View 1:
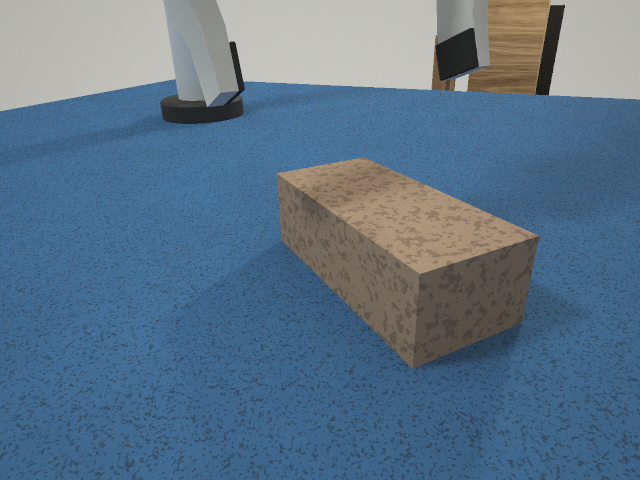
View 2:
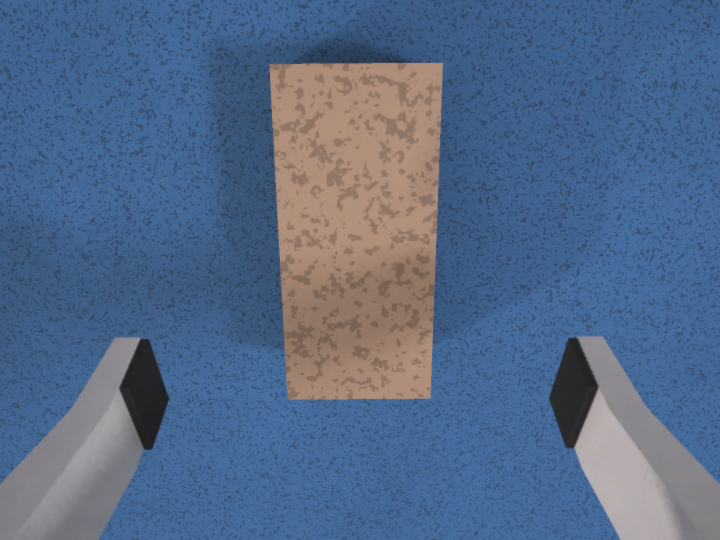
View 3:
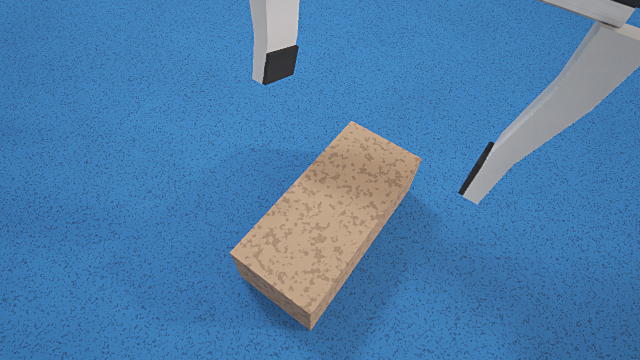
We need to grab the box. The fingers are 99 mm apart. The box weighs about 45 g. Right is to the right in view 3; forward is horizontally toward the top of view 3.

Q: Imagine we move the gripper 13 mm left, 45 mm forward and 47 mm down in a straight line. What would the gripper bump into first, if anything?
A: The box
